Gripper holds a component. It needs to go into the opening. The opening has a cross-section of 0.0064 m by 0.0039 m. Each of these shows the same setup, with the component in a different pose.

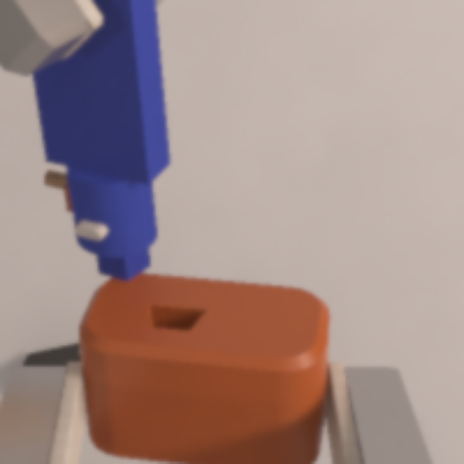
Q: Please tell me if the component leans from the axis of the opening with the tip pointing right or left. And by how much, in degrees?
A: 2° right

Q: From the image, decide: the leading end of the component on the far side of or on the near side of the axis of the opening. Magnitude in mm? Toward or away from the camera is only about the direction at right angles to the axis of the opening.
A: 9 mm to the far side

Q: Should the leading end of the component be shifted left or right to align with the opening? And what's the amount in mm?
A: 6 mm right
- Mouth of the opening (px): [174, 317]
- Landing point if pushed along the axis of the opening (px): [121, 271]
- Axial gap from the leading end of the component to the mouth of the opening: 0 mm

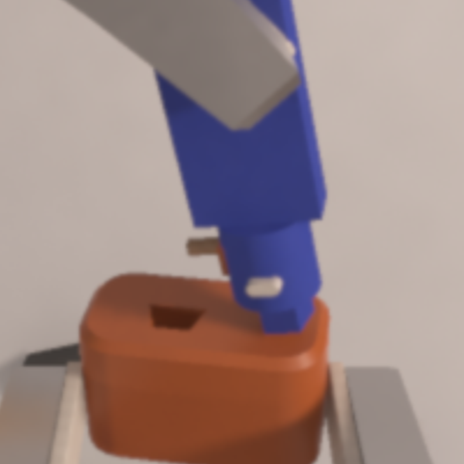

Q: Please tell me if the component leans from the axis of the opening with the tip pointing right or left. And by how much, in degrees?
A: 11° right

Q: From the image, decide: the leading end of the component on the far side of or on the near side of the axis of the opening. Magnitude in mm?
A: 2 mm to the near side

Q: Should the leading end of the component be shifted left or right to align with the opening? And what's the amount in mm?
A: 12 mm left
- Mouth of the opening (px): [174, 317]
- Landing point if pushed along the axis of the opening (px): [285, 328]
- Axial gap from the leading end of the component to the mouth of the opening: 1 mm

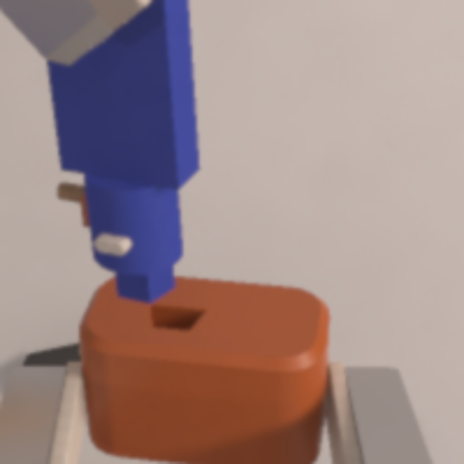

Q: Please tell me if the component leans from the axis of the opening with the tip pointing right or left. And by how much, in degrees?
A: 2° right

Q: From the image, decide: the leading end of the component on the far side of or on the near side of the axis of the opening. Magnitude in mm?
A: 3 mm to the near side

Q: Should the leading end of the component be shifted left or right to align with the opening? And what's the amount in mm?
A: 3 mm right
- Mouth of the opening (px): [174, 317]
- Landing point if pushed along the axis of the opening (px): [144, 334]
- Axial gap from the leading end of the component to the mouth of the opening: 6 mm

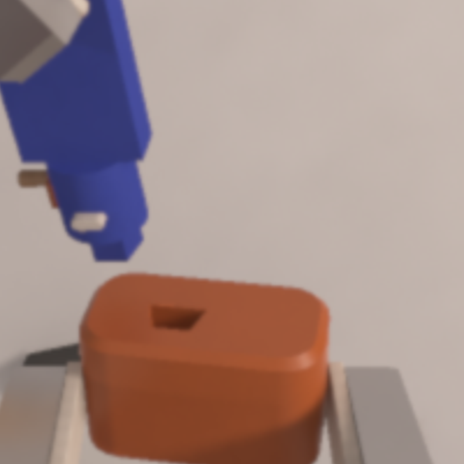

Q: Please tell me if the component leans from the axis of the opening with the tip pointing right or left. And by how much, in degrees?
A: 8° right

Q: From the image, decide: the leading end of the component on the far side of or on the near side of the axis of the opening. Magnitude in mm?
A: 7 mm to the far side

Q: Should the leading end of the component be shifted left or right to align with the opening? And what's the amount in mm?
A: 6 mm right
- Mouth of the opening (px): [174, 317]
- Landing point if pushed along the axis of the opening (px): [117, 283]
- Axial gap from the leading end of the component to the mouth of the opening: 4 mm

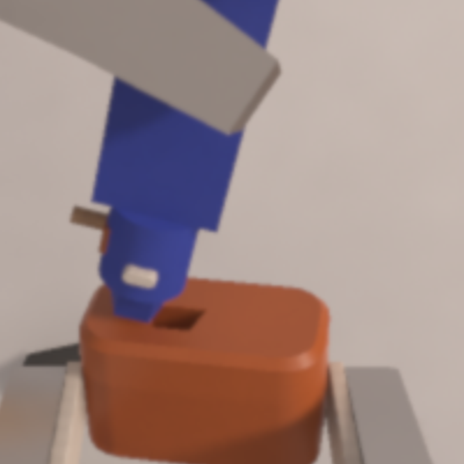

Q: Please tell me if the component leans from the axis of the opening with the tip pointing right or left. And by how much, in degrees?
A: 13° left

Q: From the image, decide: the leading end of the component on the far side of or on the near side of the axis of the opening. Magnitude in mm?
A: 1 mm to the far side

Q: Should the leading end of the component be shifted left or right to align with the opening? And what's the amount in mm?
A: 4 mm right
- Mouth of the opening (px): [174, 317]
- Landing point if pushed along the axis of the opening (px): [134, 314]
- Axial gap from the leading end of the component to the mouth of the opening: 1 mm

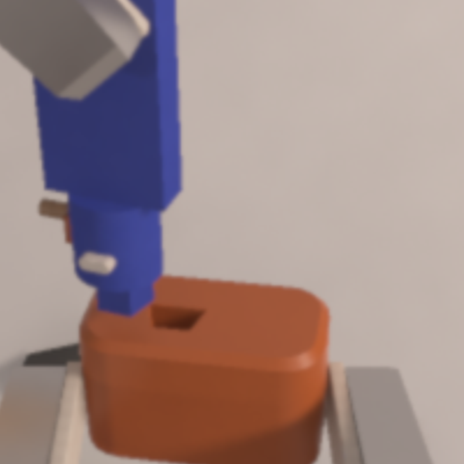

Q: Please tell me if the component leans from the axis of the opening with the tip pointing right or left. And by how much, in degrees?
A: 0°

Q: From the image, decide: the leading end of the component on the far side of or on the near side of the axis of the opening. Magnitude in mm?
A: 1 mm to the near side

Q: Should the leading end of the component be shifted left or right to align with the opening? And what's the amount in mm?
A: 6 mm right
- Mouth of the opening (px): [174, 317]
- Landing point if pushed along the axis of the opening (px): [123, 326]
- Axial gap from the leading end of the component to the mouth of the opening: 3 mm

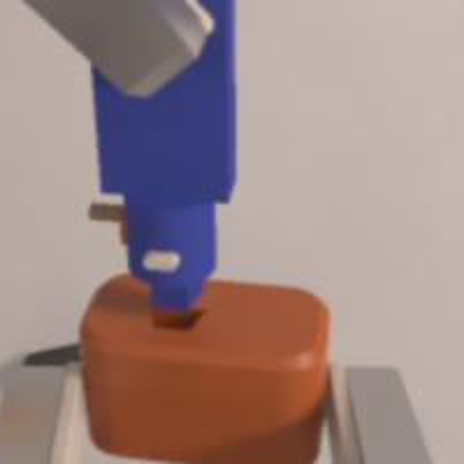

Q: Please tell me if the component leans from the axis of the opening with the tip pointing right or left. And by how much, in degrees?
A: 0°

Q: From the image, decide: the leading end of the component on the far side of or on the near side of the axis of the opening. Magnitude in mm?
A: 0 mm

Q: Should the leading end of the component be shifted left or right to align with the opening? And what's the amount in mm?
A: 0 mm
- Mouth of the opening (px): [174, 317]
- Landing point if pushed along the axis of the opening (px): [174, 317]
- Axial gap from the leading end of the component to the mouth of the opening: 2 mm

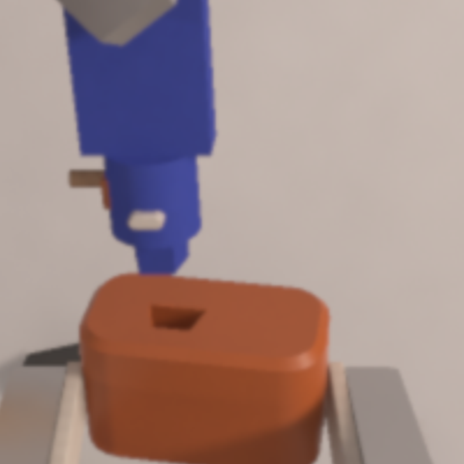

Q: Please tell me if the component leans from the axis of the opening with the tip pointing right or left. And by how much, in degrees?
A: 2° right

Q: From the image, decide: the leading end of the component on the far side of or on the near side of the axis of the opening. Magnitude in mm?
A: 0 mm

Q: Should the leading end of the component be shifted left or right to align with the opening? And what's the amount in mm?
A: 1 mm right
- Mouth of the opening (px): [174, 317]
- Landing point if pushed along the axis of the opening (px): [162, 316]
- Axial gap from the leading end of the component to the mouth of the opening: 7 mm
